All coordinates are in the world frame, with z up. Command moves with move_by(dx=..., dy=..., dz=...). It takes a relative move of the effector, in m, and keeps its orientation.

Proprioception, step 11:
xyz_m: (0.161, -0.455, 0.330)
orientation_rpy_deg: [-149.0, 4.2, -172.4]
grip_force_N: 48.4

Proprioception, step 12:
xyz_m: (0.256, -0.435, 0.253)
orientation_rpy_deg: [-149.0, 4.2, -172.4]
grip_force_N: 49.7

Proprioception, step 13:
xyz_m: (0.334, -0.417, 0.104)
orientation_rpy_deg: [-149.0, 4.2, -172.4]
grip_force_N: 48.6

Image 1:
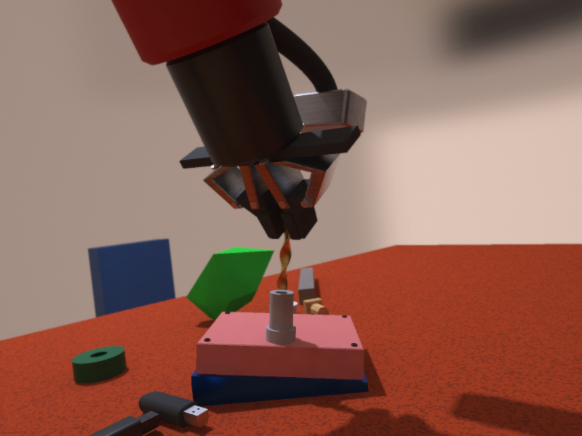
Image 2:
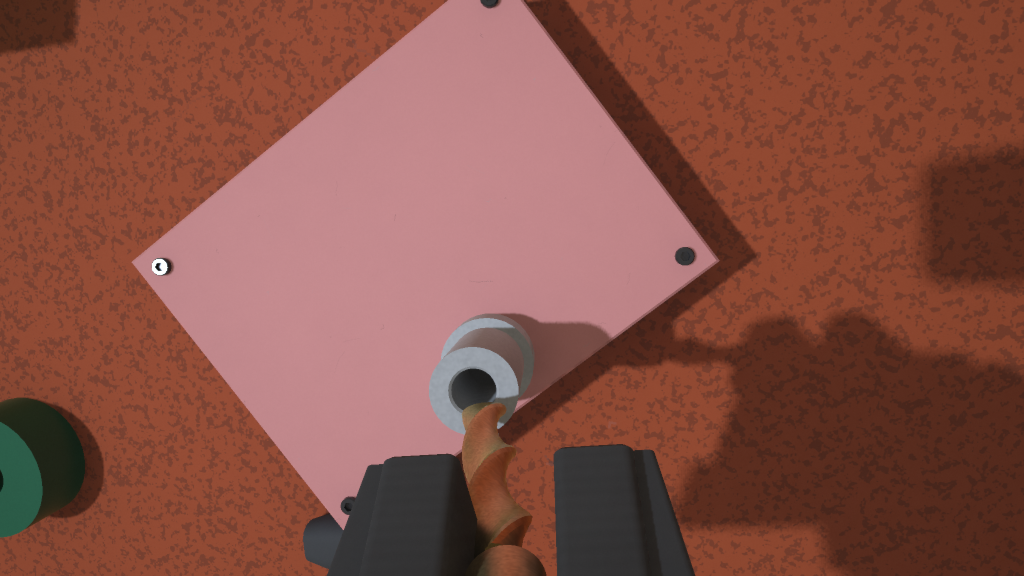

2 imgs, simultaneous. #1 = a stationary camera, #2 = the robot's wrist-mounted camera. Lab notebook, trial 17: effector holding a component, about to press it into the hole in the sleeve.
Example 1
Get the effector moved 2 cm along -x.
move_by(dx=-0.020, dy=0.000, dz=0.000)
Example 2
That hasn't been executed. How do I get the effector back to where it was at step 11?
move_by(dx=-0.173, dy=-0.038, dz=0.226)
